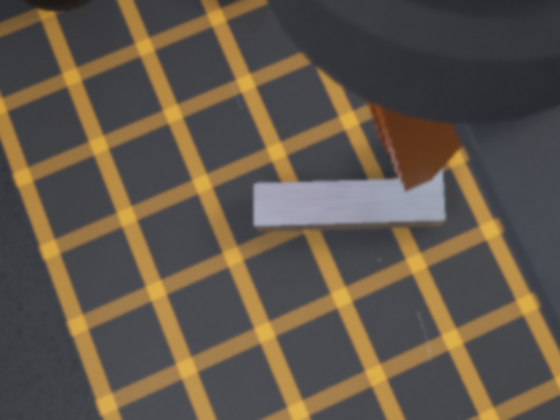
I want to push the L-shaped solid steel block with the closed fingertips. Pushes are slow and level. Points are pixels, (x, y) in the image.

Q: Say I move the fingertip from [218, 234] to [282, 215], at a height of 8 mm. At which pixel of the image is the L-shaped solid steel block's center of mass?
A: [366, 193]

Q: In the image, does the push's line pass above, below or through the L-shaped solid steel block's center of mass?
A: Through it

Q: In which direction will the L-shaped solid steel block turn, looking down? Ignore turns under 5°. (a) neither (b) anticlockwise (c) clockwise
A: a
